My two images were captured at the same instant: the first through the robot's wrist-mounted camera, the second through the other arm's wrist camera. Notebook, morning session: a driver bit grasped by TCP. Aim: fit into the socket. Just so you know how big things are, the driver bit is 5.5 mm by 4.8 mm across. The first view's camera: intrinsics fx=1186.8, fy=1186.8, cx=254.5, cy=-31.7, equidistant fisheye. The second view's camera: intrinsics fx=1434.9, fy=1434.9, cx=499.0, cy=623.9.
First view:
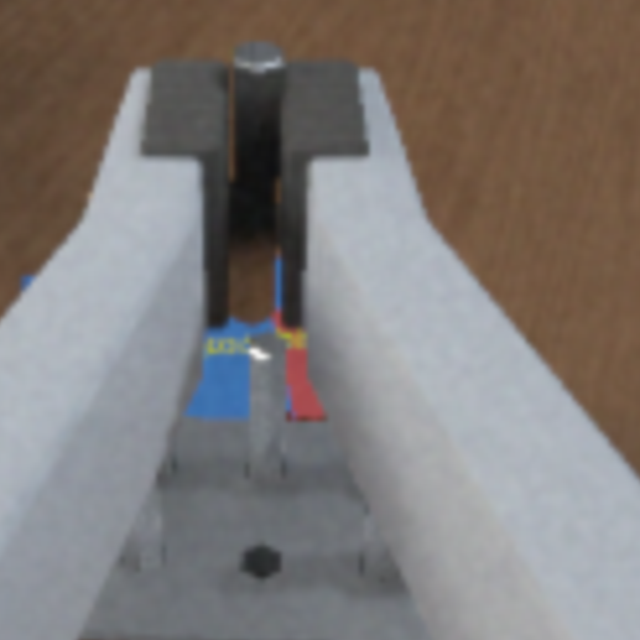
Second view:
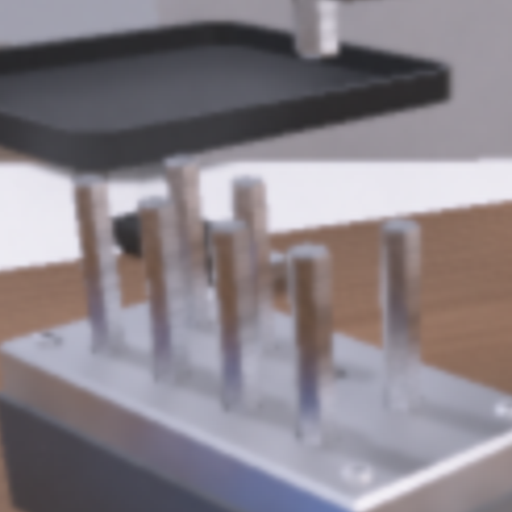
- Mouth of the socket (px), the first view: (261, 561)
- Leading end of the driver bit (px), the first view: (251, 311)
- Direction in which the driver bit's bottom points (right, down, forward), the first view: [-0.02, 0.90, 0.43]
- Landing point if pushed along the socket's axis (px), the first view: (252, 555)
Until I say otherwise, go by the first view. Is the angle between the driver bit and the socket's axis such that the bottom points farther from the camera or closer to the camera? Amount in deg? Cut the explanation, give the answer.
0 degrees
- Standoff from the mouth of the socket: 44.9 mm
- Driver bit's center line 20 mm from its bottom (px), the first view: (255, 159)
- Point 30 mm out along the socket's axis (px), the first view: (262, 412)
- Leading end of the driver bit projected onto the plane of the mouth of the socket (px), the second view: (328, 378)
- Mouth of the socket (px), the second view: (327, 374)
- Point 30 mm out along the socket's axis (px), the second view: (319, 166)
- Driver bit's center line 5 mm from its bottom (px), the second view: (313, 11)
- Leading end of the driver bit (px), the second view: (316, 53)
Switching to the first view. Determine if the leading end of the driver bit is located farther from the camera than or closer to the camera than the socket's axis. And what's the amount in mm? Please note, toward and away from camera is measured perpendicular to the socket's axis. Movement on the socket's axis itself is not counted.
1.0 mm farther
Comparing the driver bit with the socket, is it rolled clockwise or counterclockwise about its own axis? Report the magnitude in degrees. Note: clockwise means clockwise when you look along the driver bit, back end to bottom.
Can't tell exactly from this view: somewhere between 16 degrees clockwise and 19 degrees counterclockwise. A closer look or another angle would help.
